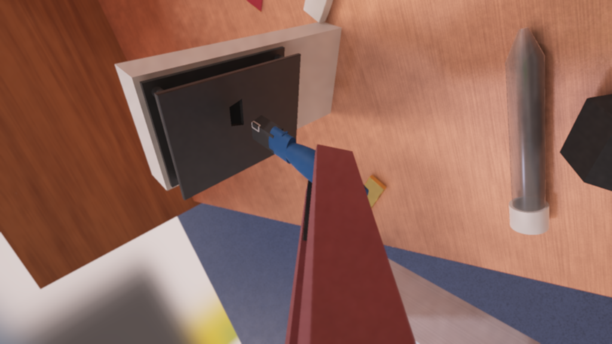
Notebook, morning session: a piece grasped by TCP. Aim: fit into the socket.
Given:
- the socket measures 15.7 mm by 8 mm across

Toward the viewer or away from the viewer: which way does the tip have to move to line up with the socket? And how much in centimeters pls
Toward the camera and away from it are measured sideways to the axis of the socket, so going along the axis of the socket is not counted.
Toward, 0.53 cm
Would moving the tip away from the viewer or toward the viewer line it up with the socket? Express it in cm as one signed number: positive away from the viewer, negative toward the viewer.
-0.53
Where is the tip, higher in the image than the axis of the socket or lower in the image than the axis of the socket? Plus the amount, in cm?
Lower, 0.02 cm
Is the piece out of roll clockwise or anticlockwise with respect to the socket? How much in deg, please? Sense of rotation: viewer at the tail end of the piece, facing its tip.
0°
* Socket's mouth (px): (236, 114)
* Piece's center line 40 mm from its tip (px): (311, 164)
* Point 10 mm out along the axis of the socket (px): (248, 122)
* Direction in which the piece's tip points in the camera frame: [-0.71, -0.49, 0.51]
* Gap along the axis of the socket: 1.21 cm
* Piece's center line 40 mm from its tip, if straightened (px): (311, 164)
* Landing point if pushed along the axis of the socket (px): (242, 118)
